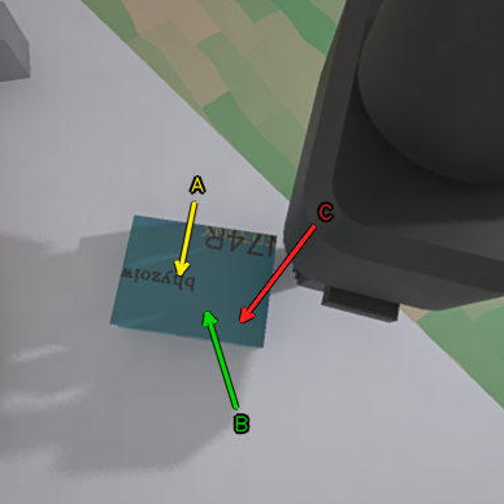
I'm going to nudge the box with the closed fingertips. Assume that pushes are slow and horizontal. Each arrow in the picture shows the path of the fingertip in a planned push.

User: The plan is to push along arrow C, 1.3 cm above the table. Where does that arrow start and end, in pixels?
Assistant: From (313, 226) to (242, 320)

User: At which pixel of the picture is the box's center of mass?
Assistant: (197, 282)

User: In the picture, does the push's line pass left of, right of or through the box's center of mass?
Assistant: Right of it

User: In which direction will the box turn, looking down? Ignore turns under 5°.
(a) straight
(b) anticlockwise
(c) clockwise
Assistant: c
